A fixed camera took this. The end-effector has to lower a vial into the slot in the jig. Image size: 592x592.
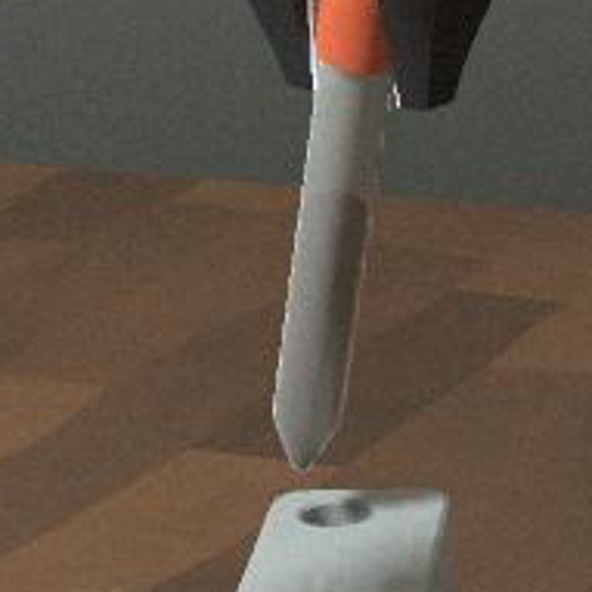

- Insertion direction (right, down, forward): [0.03, 0.96, 0.29]
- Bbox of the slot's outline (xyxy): [300, 499, 373, 525]
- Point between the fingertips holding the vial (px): [368, 95]
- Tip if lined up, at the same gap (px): [333, 464]
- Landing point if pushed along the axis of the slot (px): [303, 515]
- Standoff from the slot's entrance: 9 mm
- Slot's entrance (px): [336, 512]
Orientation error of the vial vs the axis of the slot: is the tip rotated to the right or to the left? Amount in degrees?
Left, 9.6 degrees
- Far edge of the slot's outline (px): [335, 499]
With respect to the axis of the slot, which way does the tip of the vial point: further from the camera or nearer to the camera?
Further
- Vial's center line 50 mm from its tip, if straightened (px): [283, 209]
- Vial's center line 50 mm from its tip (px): [331, 242]
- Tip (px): [300, 467]
